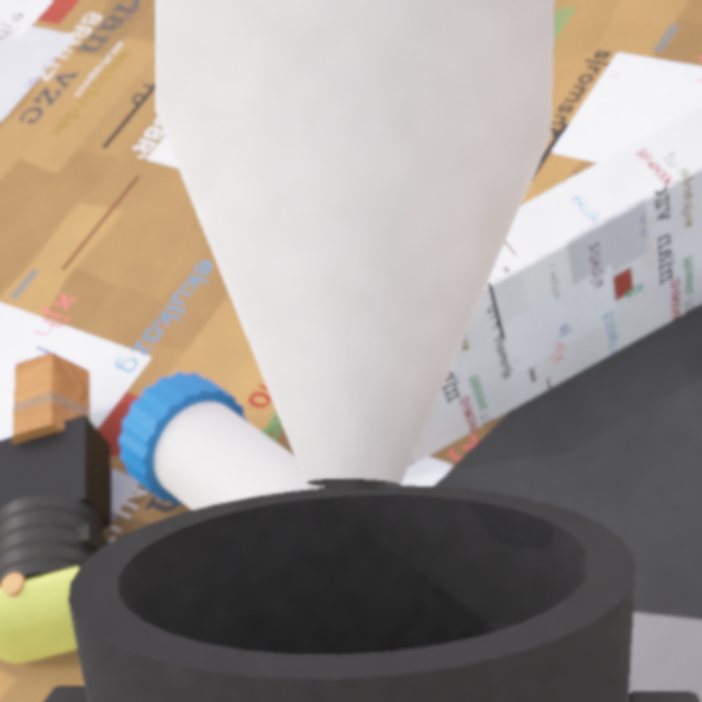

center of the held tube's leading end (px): (353, 483)
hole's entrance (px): (357, 558)
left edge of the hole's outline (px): (121, 571)
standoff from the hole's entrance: 3.3 mm

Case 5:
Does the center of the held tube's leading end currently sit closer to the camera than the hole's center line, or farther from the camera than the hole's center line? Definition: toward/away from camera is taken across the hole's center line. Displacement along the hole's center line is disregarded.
farther

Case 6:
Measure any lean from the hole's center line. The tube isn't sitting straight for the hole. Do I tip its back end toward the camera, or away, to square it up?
Toward

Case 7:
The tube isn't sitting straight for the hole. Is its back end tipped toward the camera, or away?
Away

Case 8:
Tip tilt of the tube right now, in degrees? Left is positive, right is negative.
+4.1°
